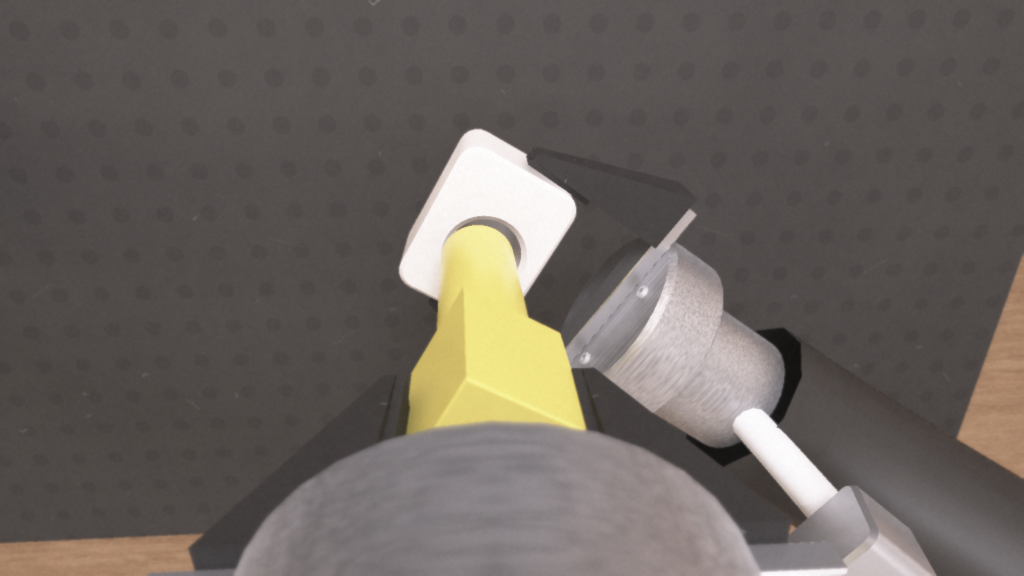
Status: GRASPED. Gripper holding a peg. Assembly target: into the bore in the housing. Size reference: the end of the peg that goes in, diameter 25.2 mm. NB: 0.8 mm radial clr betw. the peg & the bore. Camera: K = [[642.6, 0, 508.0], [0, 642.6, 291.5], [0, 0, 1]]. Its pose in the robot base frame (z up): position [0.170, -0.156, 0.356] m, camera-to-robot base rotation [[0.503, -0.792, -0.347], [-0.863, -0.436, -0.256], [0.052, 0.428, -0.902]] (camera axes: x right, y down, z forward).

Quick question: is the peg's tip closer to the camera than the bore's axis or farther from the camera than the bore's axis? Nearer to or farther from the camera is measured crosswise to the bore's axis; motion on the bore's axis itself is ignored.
closer
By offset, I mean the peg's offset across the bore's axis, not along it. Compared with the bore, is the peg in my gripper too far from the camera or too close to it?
It's too close to the camera.
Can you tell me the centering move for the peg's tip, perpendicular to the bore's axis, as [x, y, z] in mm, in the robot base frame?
[-0.8, -3.3, 0.0]
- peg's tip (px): (477, 260)
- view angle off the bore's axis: 22.0 degrees
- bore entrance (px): (484, 256)
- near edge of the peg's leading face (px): (476, 225)
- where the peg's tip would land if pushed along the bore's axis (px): (477, 250)
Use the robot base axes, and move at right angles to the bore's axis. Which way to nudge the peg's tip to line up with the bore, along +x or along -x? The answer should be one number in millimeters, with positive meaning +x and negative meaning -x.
-0.8
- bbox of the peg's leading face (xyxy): [440, 225, 513, 293]
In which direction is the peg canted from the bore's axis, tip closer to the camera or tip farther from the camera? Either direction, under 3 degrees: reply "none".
none
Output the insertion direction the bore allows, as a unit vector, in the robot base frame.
[0.00, -0.01, -1.00]
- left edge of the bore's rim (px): (446, 257)
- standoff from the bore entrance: 8.9 mm
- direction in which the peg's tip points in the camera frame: [-0.08, -0.42, 0.90]
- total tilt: 1.9 degrees
